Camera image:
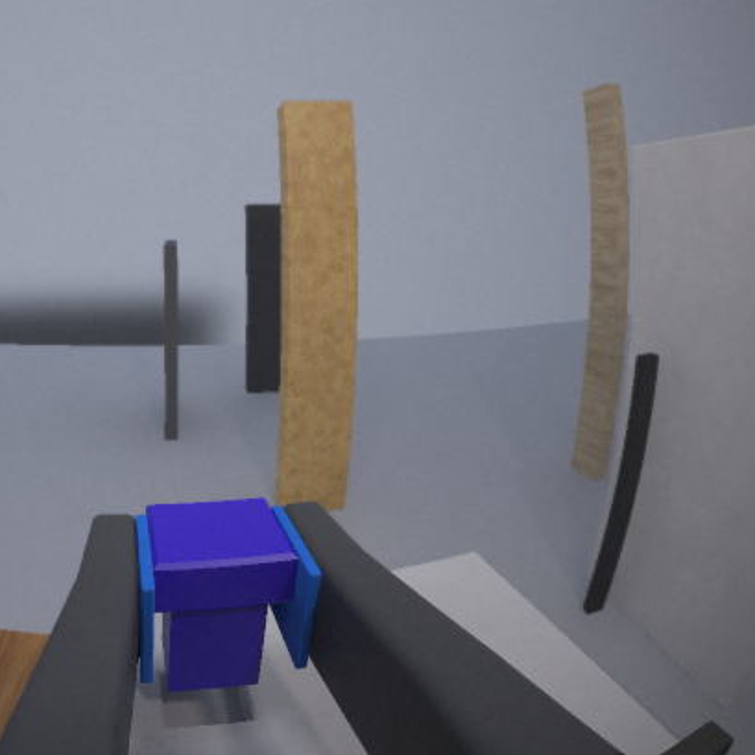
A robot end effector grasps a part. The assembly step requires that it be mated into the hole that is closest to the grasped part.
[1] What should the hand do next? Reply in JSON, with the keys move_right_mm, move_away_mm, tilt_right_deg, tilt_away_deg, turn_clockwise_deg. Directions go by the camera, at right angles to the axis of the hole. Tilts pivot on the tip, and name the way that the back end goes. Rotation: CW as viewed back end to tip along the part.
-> {"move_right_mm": 0.0, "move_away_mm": 0.0, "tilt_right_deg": 0, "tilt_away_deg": 0, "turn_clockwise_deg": 0}
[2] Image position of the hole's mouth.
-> (204, 694)
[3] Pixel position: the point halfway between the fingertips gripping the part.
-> (207, 555)
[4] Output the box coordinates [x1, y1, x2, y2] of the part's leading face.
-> [161, 633, 258, 691]
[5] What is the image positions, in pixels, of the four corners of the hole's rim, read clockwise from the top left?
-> (160, 671), (239, 665), (253, 718), (165, 725)
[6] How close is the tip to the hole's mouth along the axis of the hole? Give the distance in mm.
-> 11 mm
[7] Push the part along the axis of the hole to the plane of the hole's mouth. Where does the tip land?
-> (204, 695)
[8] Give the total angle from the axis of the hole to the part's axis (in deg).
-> 0
